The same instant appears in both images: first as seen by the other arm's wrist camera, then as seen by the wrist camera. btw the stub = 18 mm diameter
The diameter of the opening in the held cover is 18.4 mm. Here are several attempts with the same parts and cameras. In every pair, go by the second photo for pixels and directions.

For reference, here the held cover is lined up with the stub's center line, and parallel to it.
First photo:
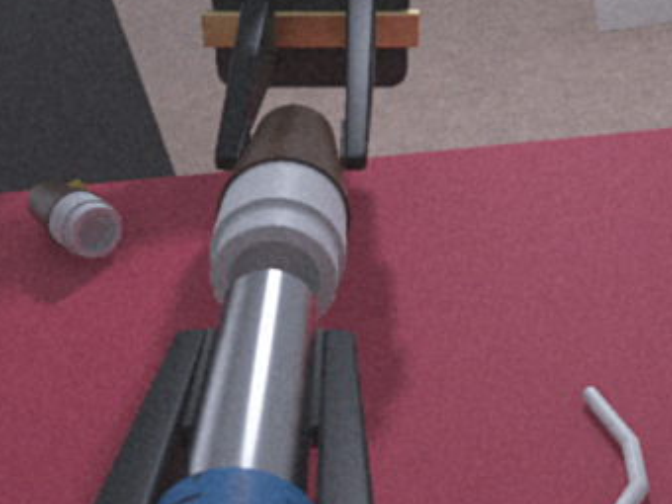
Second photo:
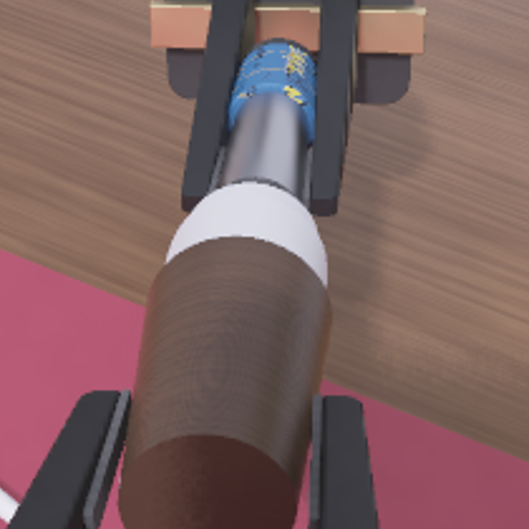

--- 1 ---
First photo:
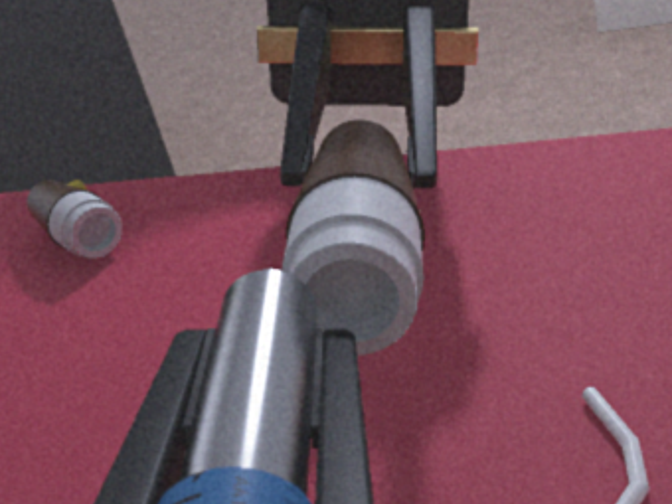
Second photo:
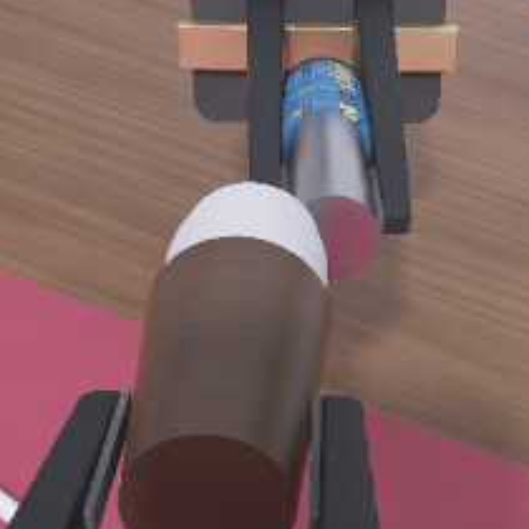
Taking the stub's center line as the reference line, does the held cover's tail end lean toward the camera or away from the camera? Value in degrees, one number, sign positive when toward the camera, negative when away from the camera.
-1.6
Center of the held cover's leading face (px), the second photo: (251, 243)

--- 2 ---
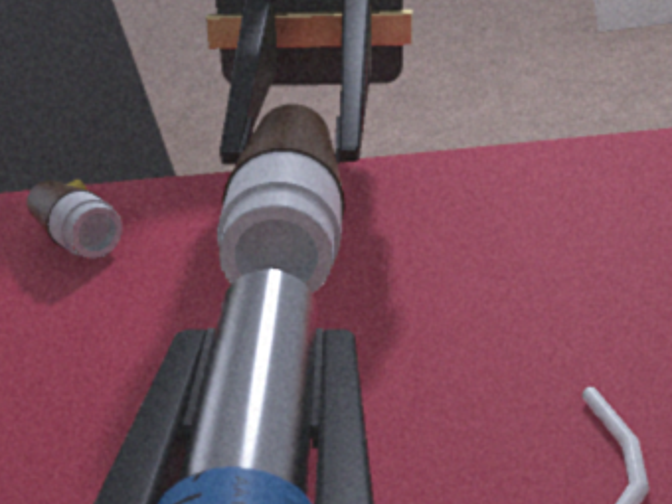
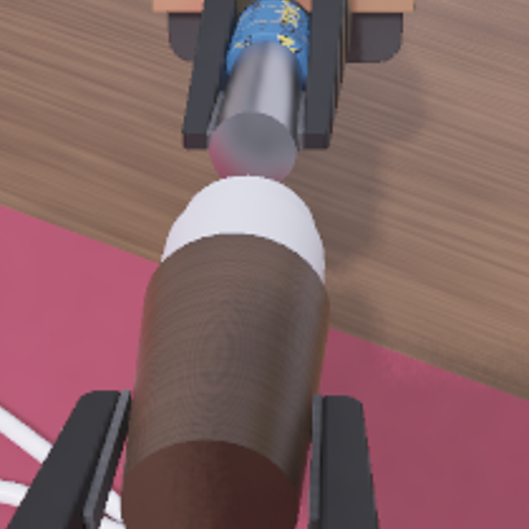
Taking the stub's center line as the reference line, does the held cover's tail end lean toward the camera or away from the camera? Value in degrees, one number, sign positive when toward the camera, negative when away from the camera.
-1.2
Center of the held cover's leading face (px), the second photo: (248, 235)

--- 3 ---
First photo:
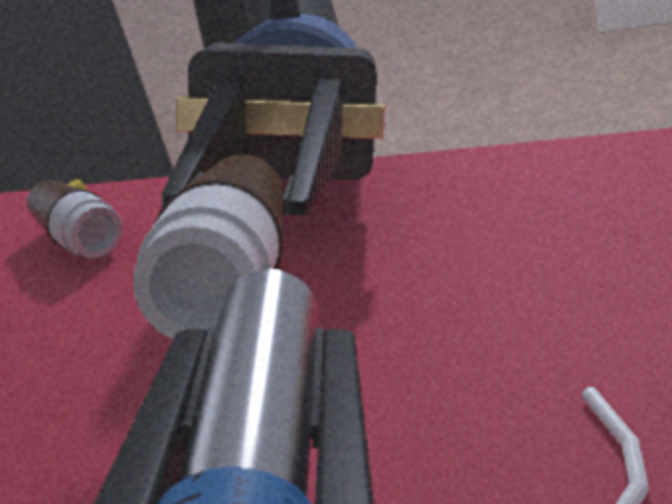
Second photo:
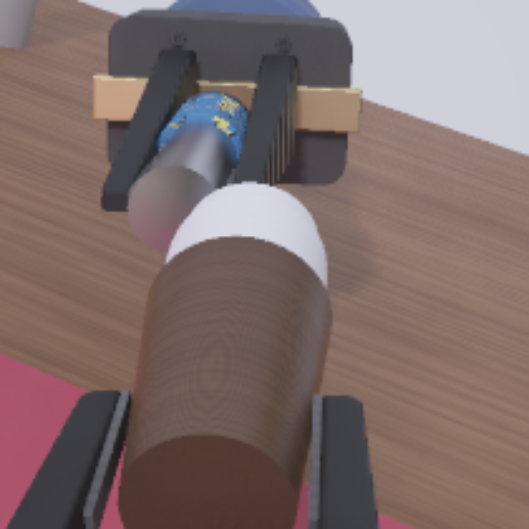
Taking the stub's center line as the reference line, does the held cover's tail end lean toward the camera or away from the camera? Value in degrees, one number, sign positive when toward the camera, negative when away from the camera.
-11.4
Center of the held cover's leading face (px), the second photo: (251, 243)

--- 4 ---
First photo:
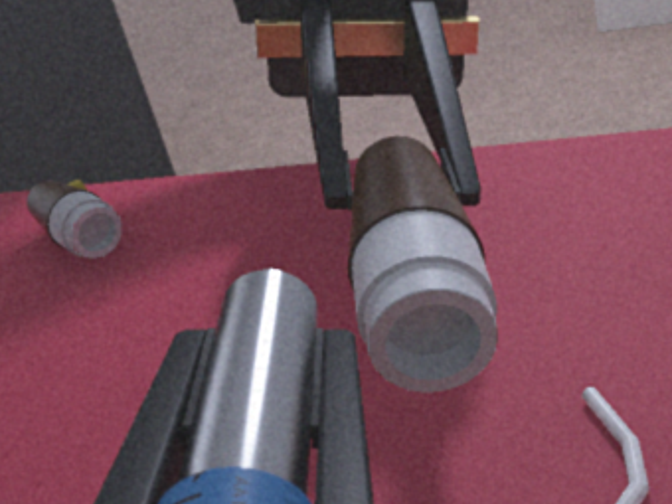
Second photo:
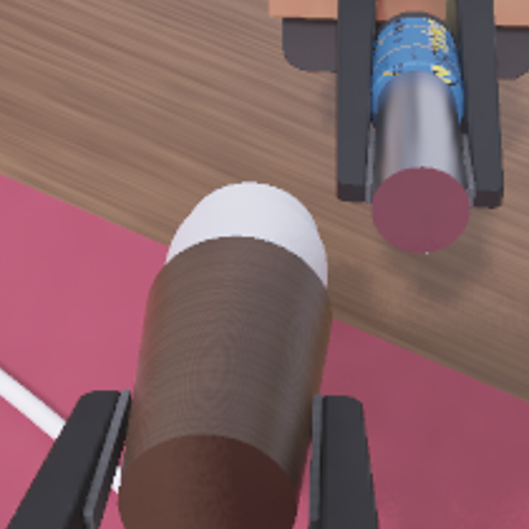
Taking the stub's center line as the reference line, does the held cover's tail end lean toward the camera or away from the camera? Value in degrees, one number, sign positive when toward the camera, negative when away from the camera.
2.6
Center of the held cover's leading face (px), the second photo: (251, 243)
